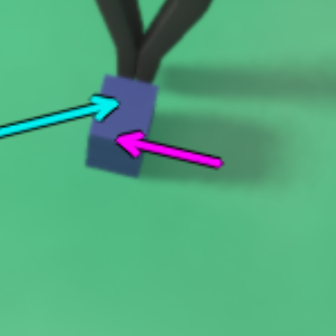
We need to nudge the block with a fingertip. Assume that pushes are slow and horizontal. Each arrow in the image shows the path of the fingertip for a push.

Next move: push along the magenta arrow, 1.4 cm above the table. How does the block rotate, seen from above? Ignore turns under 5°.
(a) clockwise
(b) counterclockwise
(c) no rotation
a
